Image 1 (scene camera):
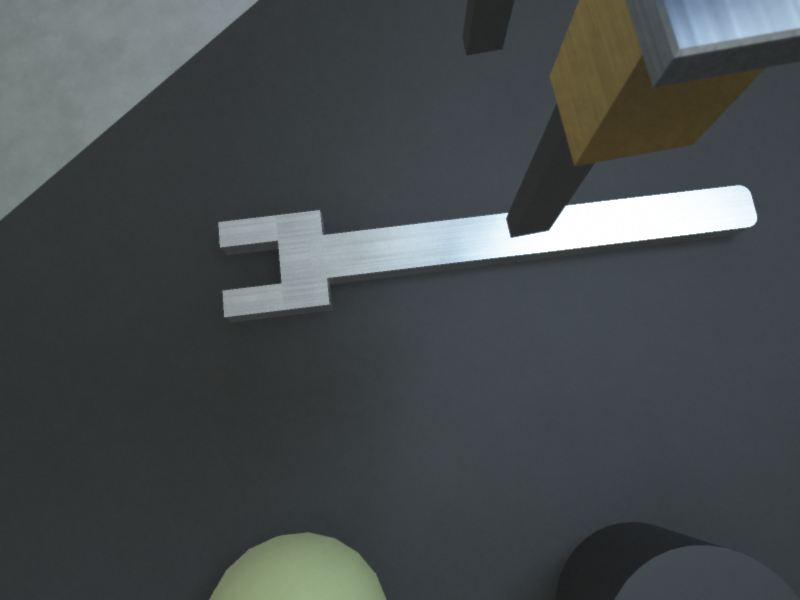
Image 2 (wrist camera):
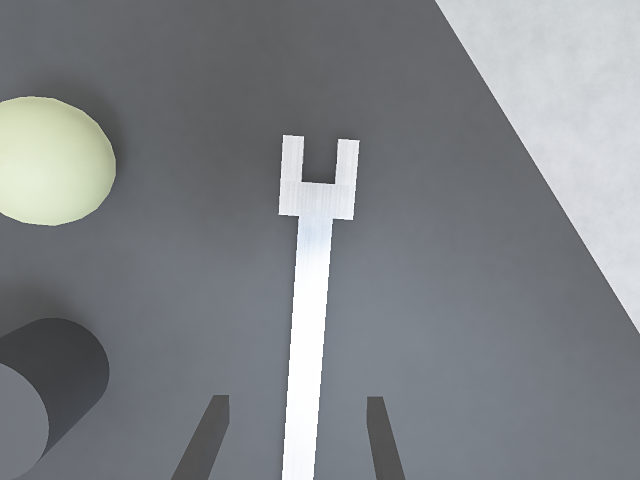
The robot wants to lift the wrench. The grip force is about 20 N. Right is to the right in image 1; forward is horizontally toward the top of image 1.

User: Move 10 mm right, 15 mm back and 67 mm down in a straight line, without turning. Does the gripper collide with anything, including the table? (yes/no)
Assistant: no
